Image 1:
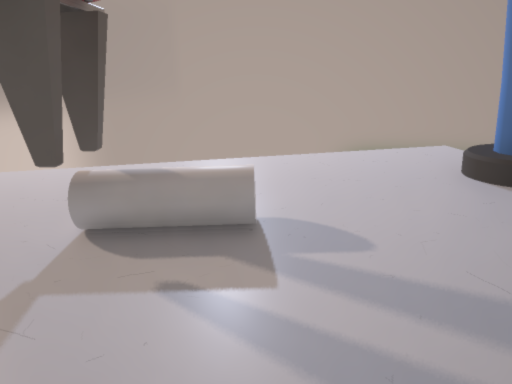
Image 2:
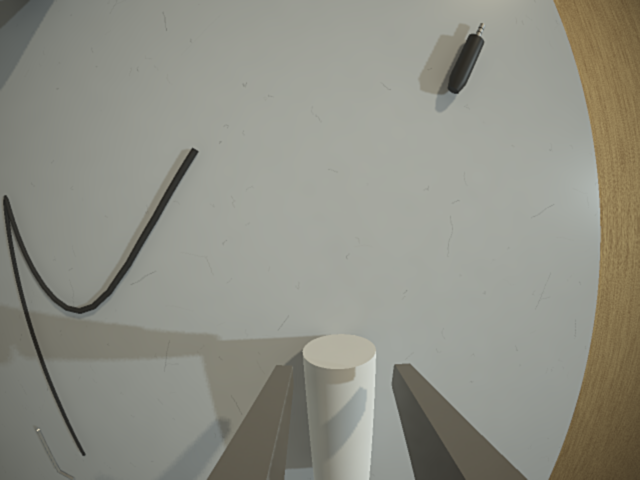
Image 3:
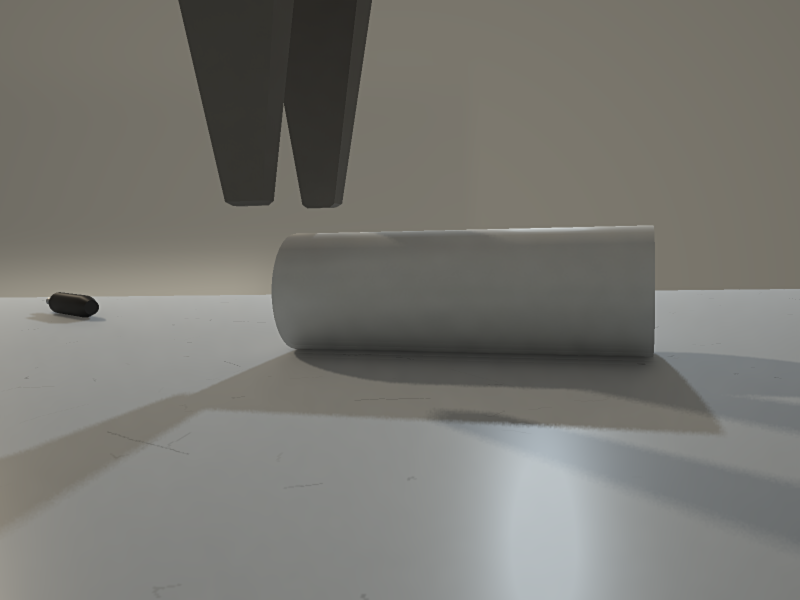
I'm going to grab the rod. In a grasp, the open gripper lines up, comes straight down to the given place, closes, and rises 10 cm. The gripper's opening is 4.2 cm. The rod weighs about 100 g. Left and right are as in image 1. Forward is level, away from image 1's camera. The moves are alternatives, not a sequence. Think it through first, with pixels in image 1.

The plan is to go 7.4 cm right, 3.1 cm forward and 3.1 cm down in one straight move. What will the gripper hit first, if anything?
Path of the gripper's tip: [72, 157] to [205, 188]
Height above the table: 4.5 cm to 1.4 cm
After 3.1 cm, a finger hits the rod at [105, 178].
Answer: The rod

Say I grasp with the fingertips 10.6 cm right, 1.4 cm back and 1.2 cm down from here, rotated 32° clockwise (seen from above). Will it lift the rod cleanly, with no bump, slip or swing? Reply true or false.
Open fingertips: [226, 184] and [269, 168]
Their height above the table: 3.3 cm
Way in: clear.
The fingers overlap it by 0.3 cm from their tips.
They meet a corner or a slope.
That's too steep for friction to hold.
Answer: false

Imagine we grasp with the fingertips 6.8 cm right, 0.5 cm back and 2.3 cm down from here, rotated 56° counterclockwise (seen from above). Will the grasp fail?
Open fingertips: [165, 188] and [213, 198]
Their height above the table: 2.1 cm
Way in: a finger hits the rod at [157, 168].
Answer: Yes.

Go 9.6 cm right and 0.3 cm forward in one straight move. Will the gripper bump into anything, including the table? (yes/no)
Path of the gripper's tip: [72, 157] to [232, 151]
Height above the table: 4.5 cm to 4.5 cm
Nothing is in the way.
Answer: no

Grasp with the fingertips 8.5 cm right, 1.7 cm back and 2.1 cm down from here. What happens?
Open fingertips: [207, 206] and [219, 184]
Their height above the table: 2.4 cm
Way in: a finger hits the rod at [224, 165].
Answer: A finger hits the rod on the way in.
